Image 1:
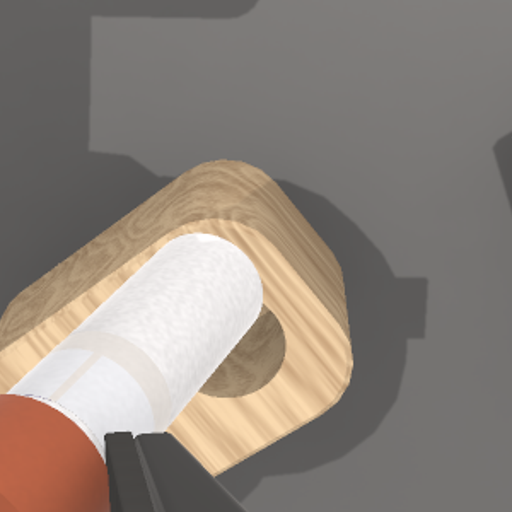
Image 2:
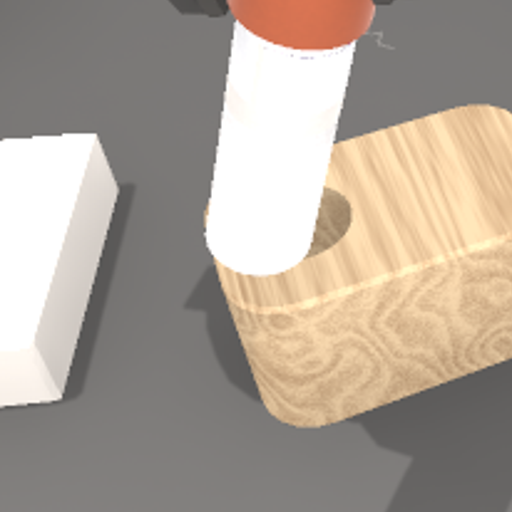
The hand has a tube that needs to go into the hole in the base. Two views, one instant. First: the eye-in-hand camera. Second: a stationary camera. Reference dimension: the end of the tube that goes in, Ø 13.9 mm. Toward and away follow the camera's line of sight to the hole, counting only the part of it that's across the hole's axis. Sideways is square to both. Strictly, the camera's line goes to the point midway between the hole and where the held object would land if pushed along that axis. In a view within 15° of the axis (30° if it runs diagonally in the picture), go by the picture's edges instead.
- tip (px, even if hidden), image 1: (208, 284)
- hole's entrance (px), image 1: (224, 345)
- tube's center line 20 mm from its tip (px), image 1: (138, 358)
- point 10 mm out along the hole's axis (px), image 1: (220, 378)
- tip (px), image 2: (258, 240)
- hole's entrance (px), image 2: (299, 221)
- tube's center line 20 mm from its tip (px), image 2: (276, 140)
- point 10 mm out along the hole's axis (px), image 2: (286, 174)
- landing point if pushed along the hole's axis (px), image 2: (272, 284)
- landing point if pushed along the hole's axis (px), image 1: (212, 256)
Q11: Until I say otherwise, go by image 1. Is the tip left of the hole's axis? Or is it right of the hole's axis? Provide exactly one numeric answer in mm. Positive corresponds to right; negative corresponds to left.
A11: -2.8
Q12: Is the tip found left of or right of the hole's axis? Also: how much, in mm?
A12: 2.8 mm left
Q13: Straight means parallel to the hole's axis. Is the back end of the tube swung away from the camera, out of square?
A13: Yes
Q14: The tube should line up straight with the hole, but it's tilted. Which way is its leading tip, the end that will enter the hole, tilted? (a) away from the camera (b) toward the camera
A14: b
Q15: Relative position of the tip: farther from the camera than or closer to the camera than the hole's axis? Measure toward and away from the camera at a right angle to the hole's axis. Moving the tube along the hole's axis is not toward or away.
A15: closer
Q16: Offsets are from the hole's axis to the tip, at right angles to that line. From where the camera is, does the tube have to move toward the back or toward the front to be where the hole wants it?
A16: back
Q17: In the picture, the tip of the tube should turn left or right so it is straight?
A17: left
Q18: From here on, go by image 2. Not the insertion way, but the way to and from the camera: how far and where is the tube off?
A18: 10.7 mm too close to the camera
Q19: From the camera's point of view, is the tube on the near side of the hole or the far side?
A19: The near side.
